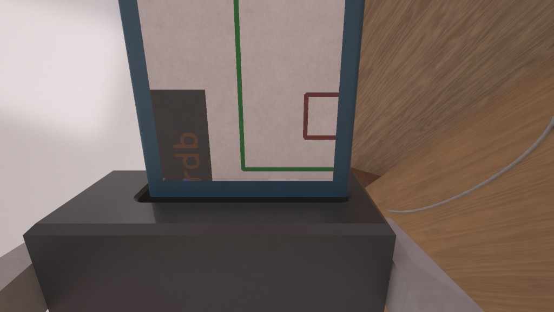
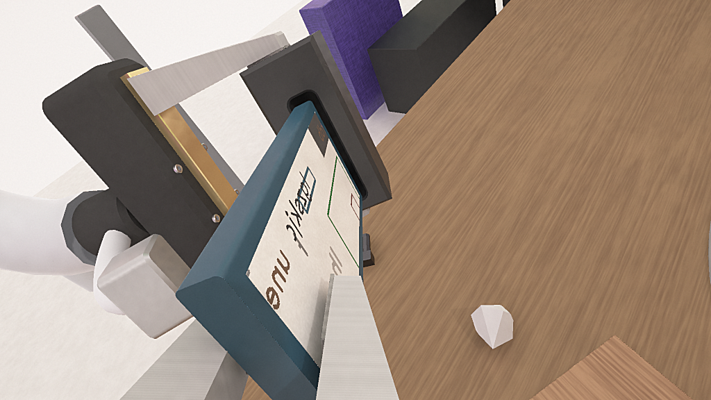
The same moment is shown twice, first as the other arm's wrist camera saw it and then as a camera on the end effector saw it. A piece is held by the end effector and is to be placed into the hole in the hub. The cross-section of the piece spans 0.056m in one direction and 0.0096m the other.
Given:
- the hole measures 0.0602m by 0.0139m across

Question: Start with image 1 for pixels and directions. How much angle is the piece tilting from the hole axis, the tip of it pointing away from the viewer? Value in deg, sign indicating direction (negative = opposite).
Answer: 0

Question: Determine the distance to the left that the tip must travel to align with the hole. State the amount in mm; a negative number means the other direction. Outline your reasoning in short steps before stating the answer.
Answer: Tip at (250, 189), hole at (244, 189)
Gap along the axis ≈ 0.4 mm
Pushed straight in, it lands at (250, 190)
Its miss has a component of 5.3 px to the right
Scale that way ≈ 3.39 px/mm
Offset = 5.3 / 3.39 = 1.6 mm
So: 1.6

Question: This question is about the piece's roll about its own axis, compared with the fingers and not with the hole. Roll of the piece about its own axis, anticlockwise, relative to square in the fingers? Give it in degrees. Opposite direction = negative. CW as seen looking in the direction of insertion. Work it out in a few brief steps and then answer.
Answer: Across its tip, its midline runs from (155, 189) to (344, 189)
Square in the fingers, that would run from (178, 173) to (345, 210)
So it's rolled about 25° anticlockwise
So: 25

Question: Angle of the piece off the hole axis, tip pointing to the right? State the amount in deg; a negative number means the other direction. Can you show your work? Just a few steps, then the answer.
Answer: Tip at (250, 189)
30 mm back along its center line: (246, 85)
If it were straight, that would be at (246, 85)
The difference has a component of 0.0 px to the right
At about 3.85 px/mm, that's 0.0 / 3.85 = 0.0 mm
Its back end leans asin(0.0 / 30) = 0° that way
So: 0
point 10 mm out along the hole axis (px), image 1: (243, 158)
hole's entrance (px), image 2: (329, 152)
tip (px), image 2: (330, 156)
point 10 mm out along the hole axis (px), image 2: (328, 160)
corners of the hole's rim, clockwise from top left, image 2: (285, 102), (312, 88), (368, 196), (344, 206)
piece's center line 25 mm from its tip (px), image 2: (325, 177)
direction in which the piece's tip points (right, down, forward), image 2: [0.01, -0.47, 0.88]
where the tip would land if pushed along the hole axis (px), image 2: (330, 156)
